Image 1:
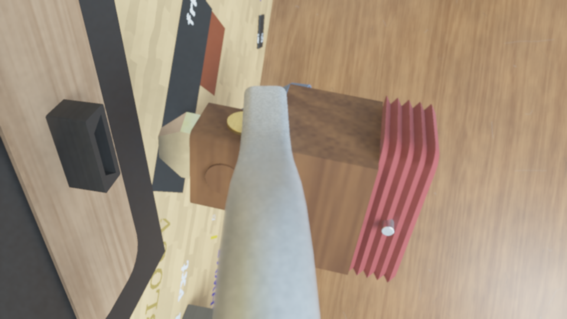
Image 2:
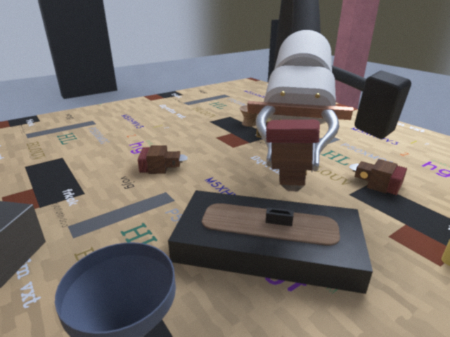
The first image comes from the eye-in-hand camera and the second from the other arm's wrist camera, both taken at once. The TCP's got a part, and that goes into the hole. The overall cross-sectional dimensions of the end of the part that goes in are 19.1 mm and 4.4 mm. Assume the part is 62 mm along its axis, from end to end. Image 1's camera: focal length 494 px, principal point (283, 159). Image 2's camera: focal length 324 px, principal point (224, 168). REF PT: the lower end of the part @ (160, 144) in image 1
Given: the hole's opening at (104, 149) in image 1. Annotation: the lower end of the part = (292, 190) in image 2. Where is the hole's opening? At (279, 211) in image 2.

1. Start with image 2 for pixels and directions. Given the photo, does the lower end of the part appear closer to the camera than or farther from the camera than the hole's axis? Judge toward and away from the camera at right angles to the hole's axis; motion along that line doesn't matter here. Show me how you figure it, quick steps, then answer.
Image 2: tip at (292, 190), hole at (279, 211)
Image 1: tip at (160, 144), hole at (104, 149)
Let g be the gap along the axis, d the offset away from image 2's camera, and s the offset to the right in image 2
s ≈ 8.9 mm
In image 2 it looks 19.5 mm out along the axis: 0.81 g + 0.58 d - 0.01 s = 19.5
In image 1 it looks 12.4 mm out along the axis: 0.88 g - 0.37 d - 0.31 s = 12.4
Solving: g = 19.8 mm, d = 6.1 mm
Answer: farther
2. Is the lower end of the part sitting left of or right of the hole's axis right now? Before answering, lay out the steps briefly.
Tip at (292, 190), hole at (279, 211)
Gap along the axis ≈ 19.9 mm
Pushed straight in, it lands at (290, 209)
Its miss has a component of 10.1 px right
Scale that way ≈ 1.13 px/mm
Offset = 10.1 / 1.13 = 8.9 mm
Answer: right
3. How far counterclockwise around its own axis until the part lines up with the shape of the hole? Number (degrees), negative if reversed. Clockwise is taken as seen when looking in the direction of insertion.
+1
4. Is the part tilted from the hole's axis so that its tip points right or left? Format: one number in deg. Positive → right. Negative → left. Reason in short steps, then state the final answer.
Tip at (292, 190)
50 mm back along its center line: (292, 138)
If it were straight, that would be at (298, 138)
The difference has a component of 6.2 px left
At about 1.27 px/mm, that's 6.2 / 1.27 = 4.9 mm
Its tail end leans asin(4.9 / 50) = 6° that way, so its tip points right
Answer: +6
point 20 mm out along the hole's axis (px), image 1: (174, 159)
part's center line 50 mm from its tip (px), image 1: (362, 187)
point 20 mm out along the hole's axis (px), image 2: (281, 193)
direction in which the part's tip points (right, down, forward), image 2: [0.10, 0.88, 0.47]
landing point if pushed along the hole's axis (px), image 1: (85, 134)
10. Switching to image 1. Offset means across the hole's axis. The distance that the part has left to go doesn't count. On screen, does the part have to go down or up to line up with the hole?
Down
